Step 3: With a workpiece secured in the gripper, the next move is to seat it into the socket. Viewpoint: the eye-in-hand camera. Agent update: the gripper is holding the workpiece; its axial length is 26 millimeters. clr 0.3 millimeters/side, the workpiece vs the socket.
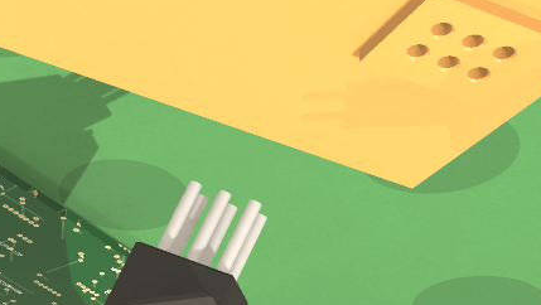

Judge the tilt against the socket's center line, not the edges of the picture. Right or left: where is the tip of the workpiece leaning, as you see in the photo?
right
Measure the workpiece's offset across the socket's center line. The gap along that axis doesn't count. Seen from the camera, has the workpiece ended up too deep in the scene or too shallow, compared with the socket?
Too deep
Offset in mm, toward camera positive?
-11 mm
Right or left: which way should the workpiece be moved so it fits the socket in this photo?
right
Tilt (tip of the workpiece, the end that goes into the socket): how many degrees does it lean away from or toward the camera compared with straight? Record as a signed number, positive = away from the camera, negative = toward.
-11.2°
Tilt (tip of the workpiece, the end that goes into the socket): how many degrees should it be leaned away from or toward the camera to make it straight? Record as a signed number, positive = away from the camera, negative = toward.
11.2°
